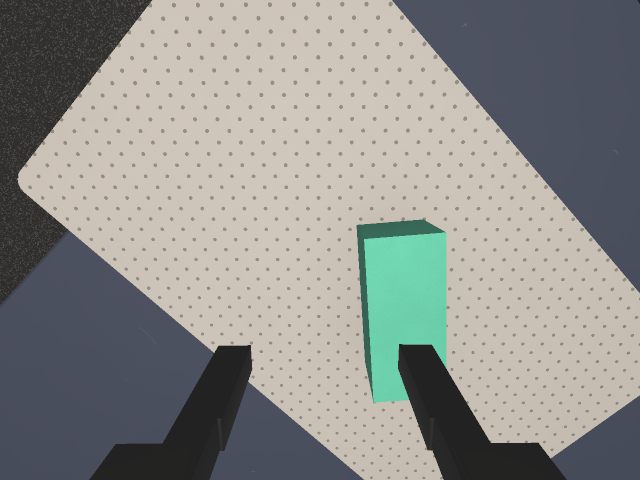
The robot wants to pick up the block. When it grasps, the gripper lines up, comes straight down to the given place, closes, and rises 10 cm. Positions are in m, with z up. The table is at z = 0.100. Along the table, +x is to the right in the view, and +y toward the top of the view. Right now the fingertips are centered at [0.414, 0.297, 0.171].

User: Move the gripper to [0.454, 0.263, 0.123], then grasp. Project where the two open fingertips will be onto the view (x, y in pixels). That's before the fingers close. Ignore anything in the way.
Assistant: [345, 364] and [449, 364]

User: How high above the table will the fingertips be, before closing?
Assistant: 0.023 m

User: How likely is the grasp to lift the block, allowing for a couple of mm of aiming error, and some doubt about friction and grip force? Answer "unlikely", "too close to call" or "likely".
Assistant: likely

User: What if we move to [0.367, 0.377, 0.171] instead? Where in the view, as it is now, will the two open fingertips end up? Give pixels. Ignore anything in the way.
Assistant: [99, 140] and [268, 137]

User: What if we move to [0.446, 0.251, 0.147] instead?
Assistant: [333, 416] and [450, 416]
